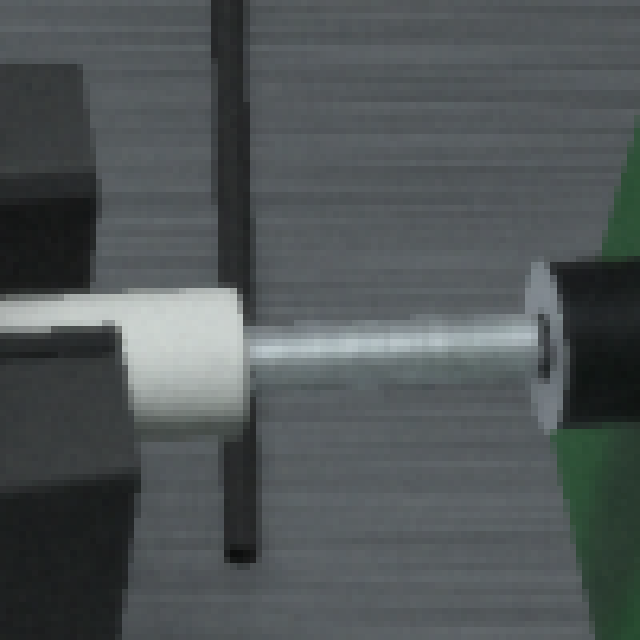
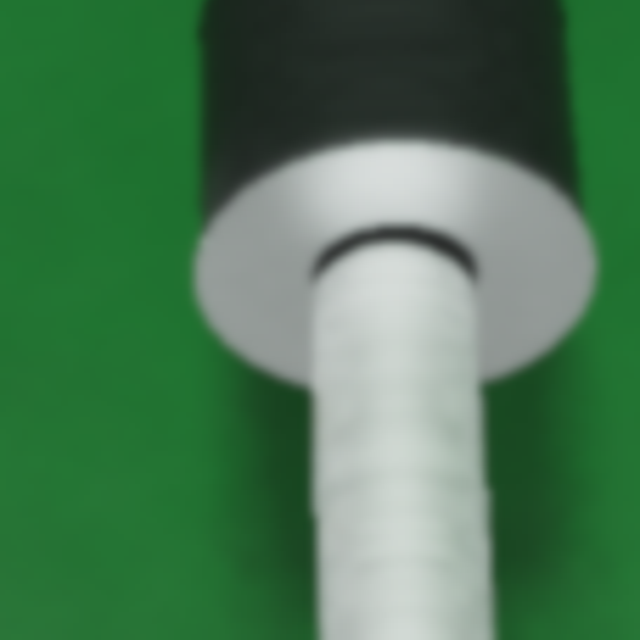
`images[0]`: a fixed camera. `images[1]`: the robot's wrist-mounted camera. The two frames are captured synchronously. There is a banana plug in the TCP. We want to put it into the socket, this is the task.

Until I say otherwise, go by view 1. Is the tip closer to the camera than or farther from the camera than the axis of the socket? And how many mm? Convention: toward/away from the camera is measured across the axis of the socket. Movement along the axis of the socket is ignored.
0.0 mm

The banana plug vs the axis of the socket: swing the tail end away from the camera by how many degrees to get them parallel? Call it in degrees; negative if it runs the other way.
0

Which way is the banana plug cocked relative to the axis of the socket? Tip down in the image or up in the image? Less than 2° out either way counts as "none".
none

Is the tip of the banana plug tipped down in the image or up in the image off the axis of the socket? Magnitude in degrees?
0°
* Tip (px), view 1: [541, 345]
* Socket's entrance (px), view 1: [544, 346]
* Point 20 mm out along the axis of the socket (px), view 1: [204, 367]
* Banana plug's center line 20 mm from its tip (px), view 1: [201, 364]
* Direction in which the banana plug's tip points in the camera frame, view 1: [1.00, -0.05, 0.03]
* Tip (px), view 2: [392, 278]
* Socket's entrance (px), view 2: [395, 273]
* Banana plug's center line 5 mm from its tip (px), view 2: [399, 448]
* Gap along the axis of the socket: 0.2 mm
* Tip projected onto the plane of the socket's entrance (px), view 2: [392, 272]
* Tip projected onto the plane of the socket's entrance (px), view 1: [544, 345]
